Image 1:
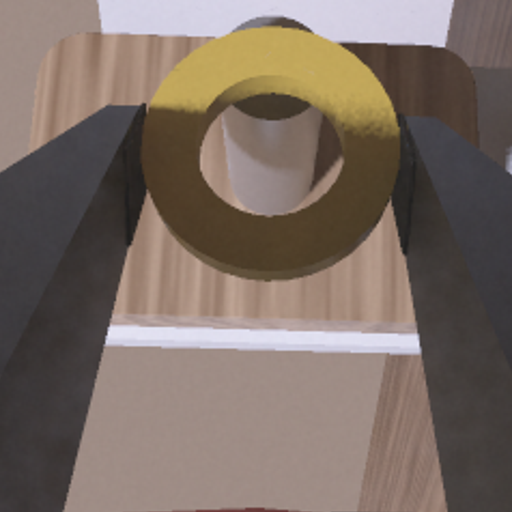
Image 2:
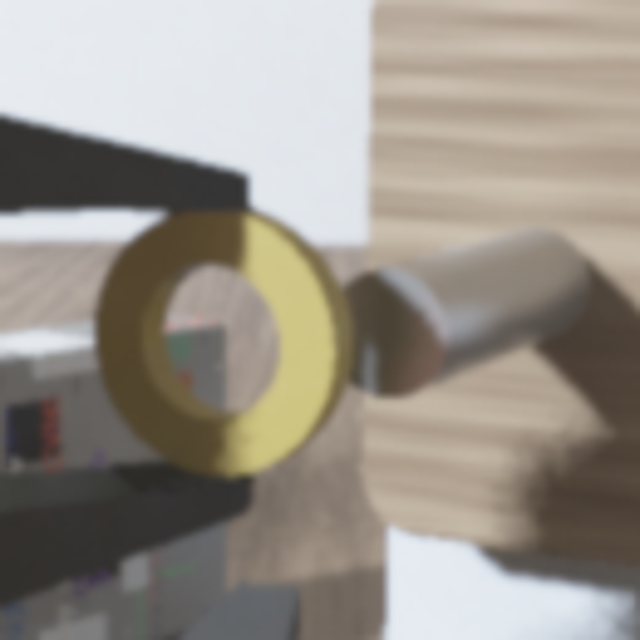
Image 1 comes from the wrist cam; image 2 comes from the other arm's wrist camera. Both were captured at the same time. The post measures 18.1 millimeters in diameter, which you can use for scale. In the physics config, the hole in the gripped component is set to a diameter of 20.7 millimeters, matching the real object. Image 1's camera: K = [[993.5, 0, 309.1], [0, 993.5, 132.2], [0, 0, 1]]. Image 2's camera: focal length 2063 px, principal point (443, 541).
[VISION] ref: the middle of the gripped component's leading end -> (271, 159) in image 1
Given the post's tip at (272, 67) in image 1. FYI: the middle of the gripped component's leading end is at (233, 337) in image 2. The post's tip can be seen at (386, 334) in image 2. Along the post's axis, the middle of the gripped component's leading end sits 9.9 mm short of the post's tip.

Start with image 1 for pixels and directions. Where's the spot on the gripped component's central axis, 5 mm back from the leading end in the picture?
(271, 147)
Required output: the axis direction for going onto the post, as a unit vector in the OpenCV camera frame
[-0.04, 0.32, 0.95]
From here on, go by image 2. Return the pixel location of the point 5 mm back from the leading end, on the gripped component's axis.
(216, 341)
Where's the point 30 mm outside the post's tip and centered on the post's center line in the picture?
(288, 368)
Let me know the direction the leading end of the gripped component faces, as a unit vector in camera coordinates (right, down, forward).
[0.36, -0.21, 0.91]
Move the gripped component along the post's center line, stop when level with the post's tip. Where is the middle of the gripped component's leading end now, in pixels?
(266, 327)
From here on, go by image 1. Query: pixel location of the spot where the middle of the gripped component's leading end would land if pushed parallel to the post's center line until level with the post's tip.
(271, 178)
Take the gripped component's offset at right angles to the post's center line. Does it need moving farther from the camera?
Yes.
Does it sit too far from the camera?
No.
